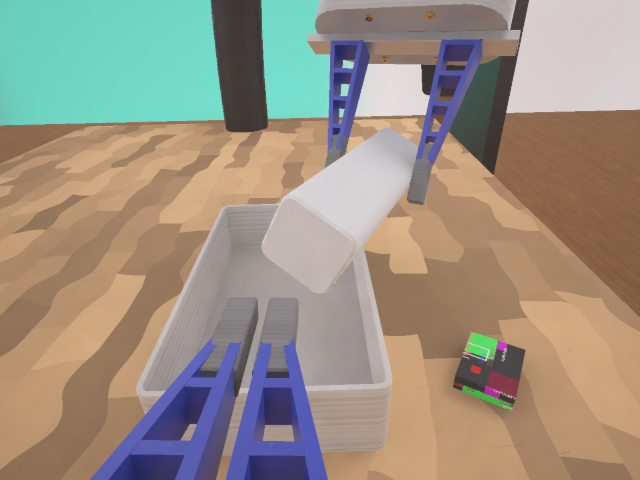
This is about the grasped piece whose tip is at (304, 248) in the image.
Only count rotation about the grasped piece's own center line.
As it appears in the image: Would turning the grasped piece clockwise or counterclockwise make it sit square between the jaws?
counterclockwise
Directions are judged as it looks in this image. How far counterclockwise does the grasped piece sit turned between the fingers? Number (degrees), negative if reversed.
-28
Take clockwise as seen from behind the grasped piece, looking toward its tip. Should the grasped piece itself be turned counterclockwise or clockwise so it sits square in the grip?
clockwise
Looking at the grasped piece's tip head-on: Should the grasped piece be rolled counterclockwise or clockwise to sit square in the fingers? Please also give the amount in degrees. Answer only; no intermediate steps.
28 degrees counterclockwise
